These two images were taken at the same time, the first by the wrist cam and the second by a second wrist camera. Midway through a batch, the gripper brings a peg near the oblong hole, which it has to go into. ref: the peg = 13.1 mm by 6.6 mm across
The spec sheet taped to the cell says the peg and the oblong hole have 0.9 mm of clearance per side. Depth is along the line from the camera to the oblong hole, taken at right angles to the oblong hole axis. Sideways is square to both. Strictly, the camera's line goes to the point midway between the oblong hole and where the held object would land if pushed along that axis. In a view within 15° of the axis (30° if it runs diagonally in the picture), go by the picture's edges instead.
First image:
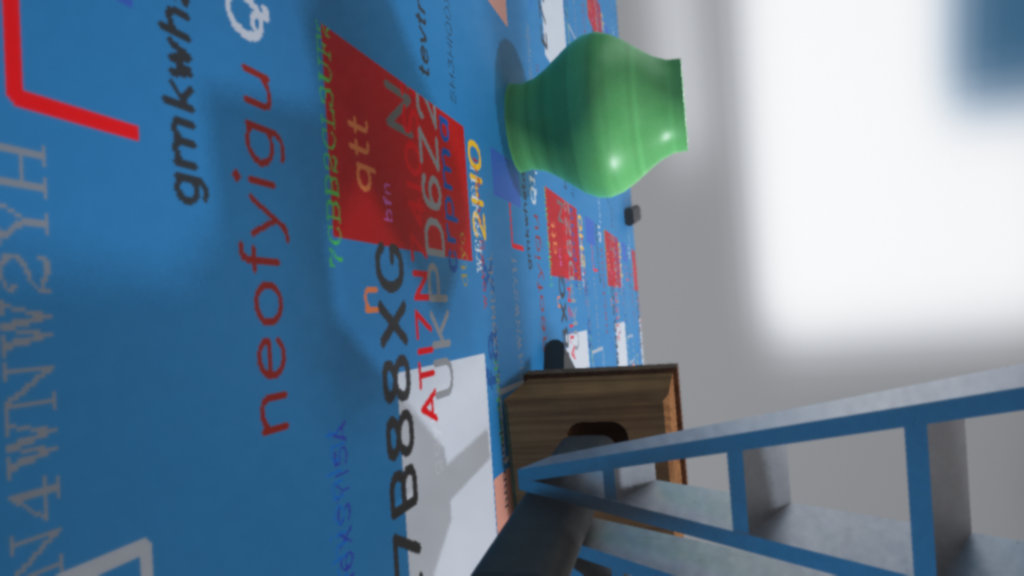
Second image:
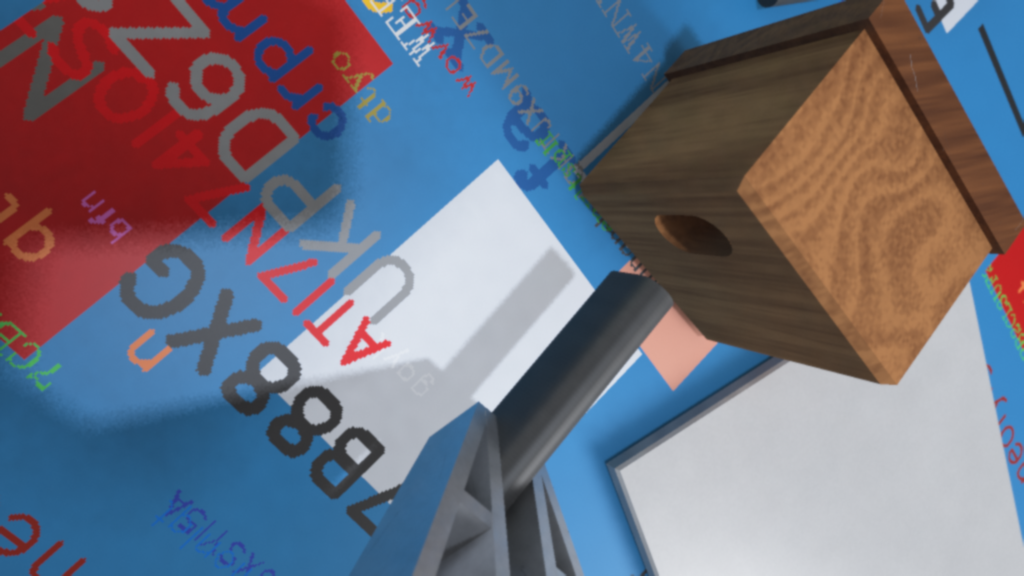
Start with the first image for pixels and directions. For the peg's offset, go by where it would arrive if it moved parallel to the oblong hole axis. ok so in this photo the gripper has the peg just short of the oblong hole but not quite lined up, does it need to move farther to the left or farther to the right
farther to the right
